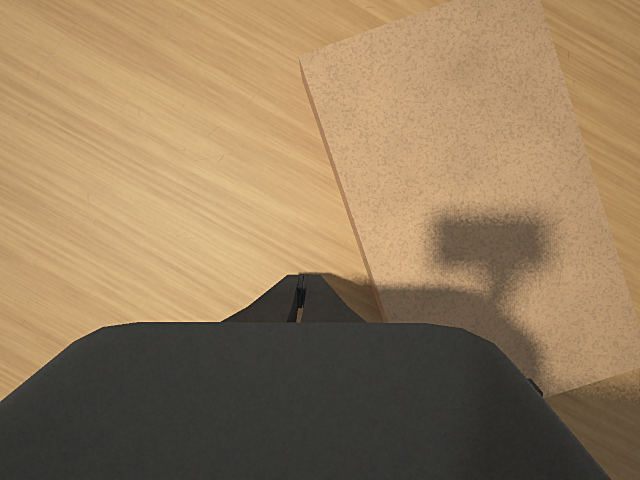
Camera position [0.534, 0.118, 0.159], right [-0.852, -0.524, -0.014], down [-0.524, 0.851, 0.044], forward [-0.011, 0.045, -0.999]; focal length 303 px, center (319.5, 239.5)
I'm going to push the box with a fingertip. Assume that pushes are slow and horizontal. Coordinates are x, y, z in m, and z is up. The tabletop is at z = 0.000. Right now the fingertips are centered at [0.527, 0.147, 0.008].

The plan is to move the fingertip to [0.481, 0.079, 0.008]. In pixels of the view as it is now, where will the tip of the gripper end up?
[456, 215]

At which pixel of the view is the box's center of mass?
[465, 213]

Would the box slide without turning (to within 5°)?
Yes.

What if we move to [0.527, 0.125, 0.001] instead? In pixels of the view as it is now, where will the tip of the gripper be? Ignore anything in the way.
[326, 245]

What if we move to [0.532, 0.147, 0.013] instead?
[295, 280]
